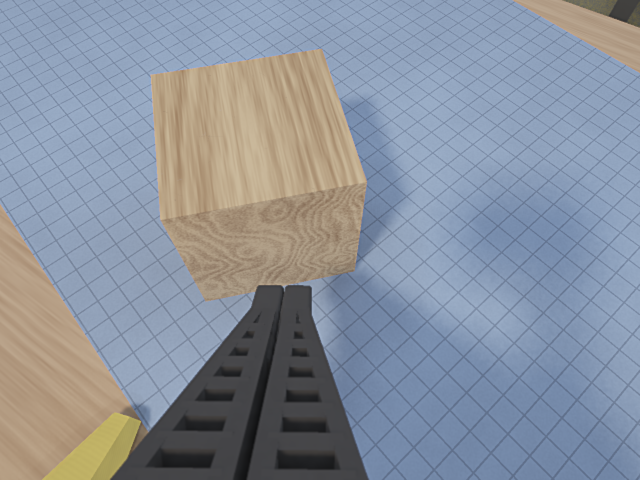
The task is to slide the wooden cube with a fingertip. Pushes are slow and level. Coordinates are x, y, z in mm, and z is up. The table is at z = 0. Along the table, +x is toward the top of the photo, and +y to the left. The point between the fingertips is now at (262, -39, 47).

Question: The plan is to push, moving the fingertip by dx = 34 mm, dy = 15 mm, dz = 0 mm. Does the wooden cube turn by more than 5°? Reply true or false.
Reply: true
